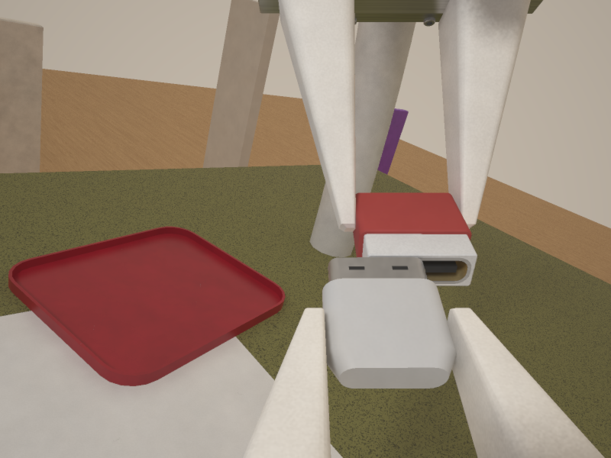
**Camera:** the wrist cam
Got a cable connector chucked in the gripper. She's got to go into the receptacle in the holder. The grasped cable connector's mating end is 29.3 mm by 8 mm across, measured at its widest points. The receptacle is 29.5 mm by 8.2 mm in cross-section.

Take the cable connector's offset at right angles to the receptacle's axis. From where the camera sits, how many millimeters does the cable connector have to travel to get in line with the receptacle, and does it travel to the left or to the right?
13 mm, to the right
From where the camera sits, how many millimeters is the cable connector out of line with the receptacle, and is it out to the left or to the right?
13 mm, to the left
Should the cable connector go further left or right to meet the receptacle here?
right
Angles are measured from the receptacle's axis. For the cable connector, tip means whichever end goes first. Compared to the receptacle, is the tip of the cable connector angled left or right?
Right.
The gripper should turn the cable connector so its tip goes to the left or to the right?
So the tip goes to the left.
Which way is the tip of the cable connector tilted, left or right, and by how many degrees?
Right, 2 degrees
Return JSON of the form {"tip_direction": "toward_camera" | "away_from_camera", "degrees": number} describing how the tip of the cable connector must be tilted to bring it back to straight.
{"tip_direction": "away_from_camera", "degrees": 6}
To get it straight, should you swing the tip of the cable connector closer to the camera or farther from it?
farther
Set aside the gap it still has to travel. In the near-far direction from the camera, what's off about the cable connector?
It's too near the camera.
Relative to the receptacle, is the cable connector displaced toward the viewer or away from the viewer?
Toward the viewer
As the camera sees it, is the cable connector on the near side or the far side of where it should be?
the near side
